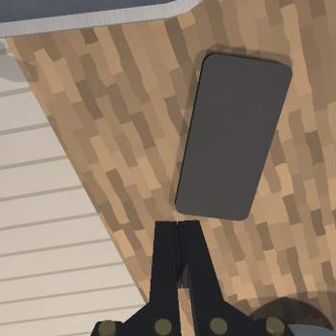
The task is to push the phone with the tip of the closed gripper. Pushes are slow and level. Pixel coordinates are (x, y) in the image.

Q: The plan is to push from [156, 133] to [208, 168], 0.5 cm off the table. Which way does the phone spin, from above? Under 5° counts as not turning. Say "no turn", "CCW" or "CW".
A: CCW
